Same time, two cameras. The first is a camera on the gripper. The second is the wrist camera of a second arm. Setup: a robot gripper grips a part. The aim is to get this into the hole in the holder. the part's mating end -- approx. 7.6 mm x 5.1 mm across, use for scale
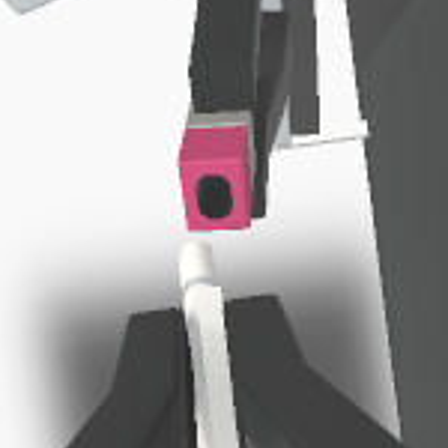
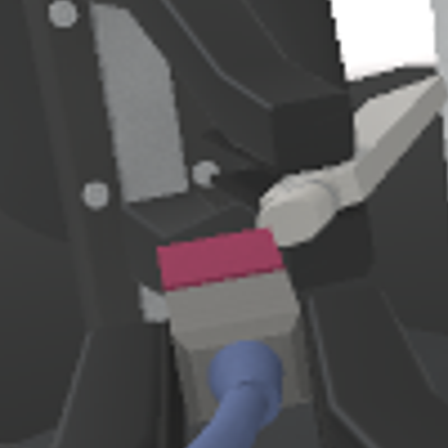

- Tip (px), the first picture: (195, 254)
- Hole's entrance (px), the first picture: (214, 197)
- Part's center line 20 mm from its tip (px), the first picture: (208, 364)
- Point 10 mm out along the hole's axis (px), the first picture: (209, 232)
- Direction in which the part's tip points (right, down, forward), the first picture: [-0.12, -0.88, 0.47]
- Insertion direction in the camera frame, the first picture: [0.06, -0.64, 0.76]
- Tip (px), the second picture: (288, 223)
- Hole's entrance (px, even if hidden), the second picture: (220, 277)
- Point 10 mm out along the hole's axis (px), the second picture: (211, 243)
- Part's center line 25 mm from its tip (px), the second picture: (339, 170)
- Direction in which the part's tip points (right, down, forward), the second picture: [-0.26, 0.38, -0.89]
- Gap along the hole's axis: 2.6 mm
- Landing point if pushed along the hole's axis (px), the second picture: (292, 231)
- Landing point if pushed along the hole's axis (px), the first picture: (196, 245)

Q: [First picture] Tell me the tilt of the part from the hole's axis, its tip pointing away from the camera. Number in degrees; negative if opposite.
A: -20

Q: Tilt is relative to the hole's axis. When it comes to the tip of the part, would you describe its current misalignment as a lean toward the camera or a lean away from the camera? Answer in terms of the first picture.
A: Toward

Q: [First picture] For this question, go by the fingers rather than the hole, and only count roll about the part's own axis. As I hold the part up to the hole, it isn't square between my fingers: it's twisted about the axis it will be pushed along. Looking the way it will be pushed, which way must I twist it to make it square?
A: Counterclockwise

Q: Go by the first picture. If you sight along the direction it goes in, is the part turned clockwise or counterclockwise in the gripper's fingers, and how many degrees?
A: Clockwise, 14 degrees

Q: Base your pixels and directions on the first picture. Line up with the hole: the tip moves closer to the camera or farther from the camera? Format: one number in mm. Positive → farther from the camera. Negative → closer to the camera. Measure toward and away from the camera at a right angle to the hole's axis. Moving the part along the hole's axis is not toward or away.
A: -9.3

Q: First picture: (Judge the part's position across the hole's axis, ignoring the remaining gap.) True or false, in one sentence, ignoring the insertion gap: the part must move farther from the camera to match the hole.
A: False, it must not move farther from the camera.

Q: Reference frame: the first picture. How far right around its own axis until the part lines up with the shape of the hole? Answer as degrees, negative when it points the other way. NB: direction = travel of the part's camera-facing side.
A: -15

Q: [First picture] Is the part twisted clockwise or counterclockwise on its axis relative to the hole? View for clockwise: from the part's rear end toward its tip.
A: Clockwise

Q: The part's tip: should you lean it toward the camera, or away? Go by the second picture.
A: away

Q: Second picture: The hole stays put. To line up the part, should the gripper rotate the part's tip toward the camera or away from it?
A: Rotate the tip 12° away from the camera.
